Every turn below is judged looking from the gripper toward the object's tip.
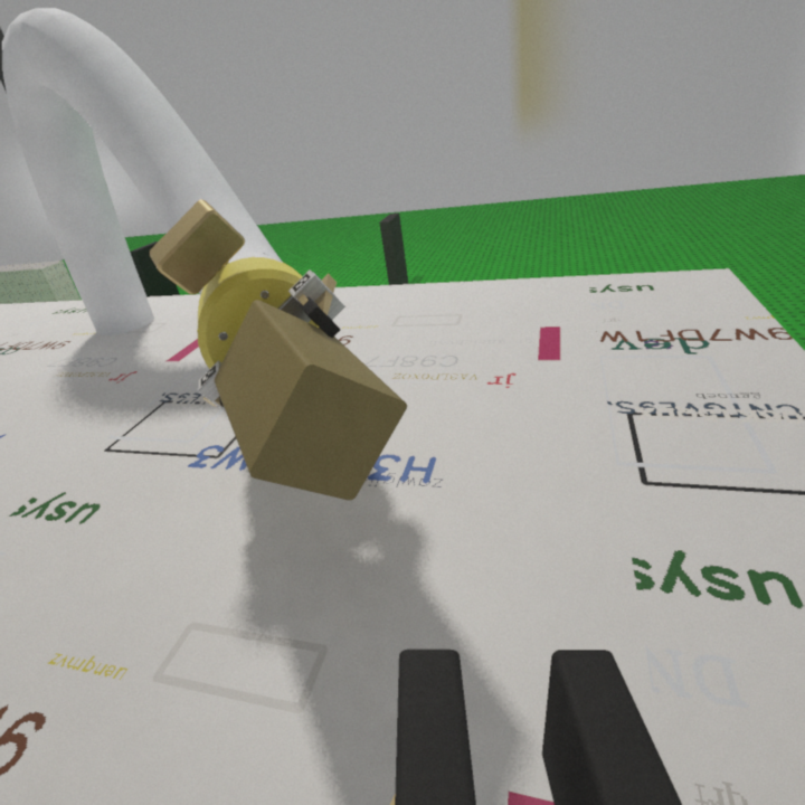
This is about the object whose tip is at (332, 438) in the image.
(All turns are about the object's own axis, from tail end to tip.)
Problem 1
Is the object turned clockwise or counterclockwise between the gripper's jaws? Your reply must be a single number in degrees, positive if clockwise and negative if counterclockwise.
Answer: 17
